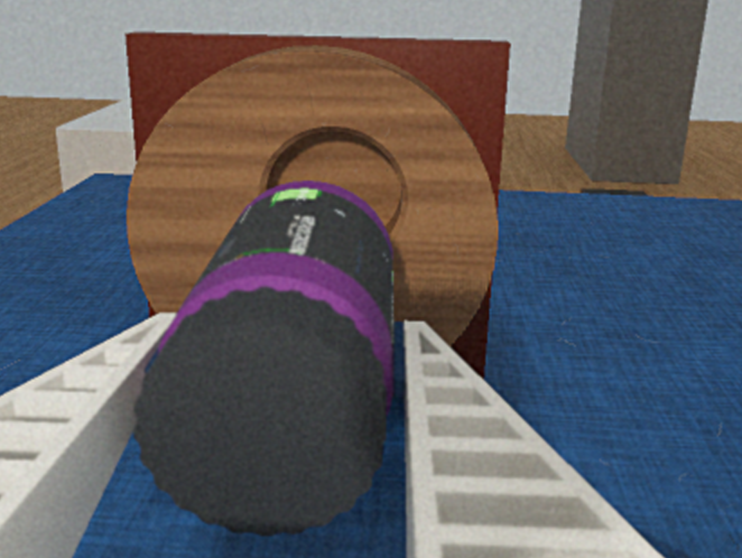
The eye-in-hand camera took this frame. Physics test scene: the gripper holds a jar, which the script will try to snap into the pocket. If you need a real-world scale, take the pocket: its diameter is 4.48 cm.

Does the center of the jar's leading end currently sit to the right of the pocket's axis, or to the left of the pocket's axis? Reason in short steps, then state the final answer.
Leading end at [311, 256], pocket at [333, 199]
Gap along the axis ≈ 40.4 mm
Pushed straight in, it lands at [326, 206]
Its miss has a component of 5.2 px to the left
Scale that way ≈ 3.08 px/mm
Offset = 5.2 / 3.08 = 1.7 mm
Answer: left

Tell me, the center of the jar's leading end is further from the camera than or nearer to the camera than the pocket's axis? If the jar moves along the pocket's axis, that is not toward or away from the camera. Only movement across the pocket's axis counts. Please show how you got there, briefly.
Leading end at [311, 256], pocket at [333, 199]
Gap along the axis ≈ 40.4 mm
Pushed straight in, it lands at [326, 206]
Its miss has a component of 8.1 px further from the camera
Scale that way ≈ 2.89 px/mm
Offset = 8.1 / 2.89 = 2.8 mm
Answer: further

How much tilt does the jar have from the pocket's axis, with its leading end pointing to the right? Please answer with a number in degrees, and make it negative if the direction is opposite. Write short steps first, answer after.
Leading end at [311, 256]
50 mm back along its center line: [280, 361]
If it were straight, that would be at [280, 360]
The difference has a component of 0.0 px to the right
At about 5.15 px/mm, that's 0.0 / 5.15 = 0.0 mm
Its tail end leans asin(0.0 / 50) = 0° that way
Answer: 0
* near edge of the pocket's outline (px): [351, 135]
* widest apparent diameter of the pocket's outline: 138 px
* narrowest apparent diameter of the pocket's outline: 129 px
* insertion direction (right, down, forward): [0.03, -0.29, 0.96]
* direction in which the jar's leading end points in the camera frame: [0.03, -0.29, 0.96]
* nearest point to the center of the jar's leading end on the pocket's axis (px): [319, 248]
